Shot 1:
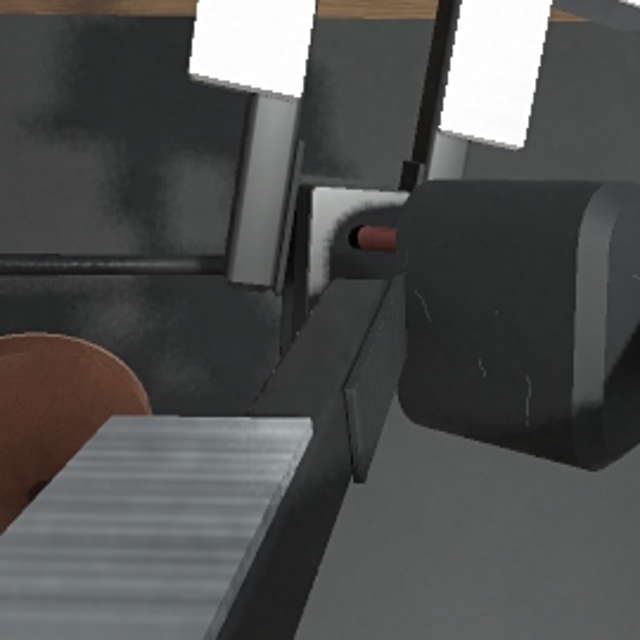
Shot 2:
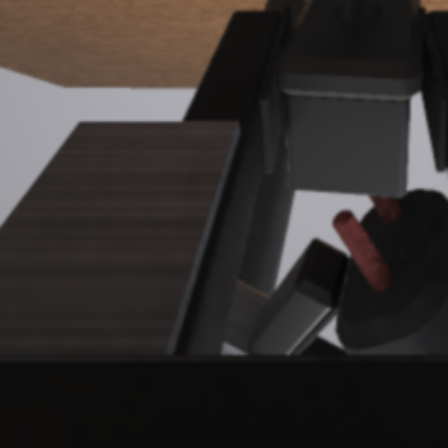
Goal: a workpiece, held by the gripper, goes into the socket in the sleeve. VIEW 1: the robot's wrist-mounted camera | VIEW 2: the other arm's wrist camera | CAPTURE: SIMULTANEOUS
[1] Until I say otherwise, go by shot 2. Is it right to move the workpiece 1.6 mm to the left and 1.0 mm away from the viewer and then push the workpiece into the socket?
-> No. That move goes the wrong way. Tilt the workpiece's back end 29.6 degrees to the left and 6.3 degrees away from the viewer, pivoting on its leading end. Roll it 2.7 degrees clockwise, as seen from its back end. Shift the workpiece 1.6 mm to the right and 1.0 mm away from the viewer. Then slide it straight in.

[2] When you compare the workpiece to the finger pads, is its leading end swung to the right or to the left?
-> left

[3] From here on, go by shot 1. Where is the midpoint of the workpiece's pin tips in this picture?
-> (365, 291)

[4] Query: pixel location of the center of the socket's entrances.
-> (358, 288)

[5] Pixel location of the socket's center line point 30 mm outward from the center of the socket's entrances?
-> (401, 316)

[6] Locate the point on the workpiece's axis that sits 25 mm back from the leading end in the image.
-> (475, 306)

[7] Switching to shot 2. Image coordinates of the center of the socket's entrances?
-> (357, 130)

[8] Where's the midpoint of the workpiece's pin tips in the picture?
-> (349, 184)

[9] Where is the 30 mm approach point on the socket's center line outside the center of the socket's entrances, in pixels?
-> (356, 254)

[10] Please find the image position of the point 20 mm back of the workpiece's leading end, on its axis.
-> (397, 261)

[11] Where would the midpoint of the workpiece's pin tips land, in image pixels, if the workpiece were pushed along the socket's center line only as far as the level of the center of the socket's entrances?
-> (349, 133)

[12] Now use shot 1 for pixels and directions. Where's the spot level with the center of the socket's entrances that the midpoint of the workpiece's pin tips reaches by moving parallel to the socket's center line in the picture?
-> (351, 282)

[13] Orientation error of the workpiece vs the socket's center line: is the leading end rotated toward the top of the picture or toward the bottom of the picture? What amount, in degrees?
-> 0.1 degrees down

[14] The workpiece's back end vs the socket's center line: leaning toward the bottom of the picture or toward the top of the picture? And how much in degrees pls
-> 0.1 degrees up
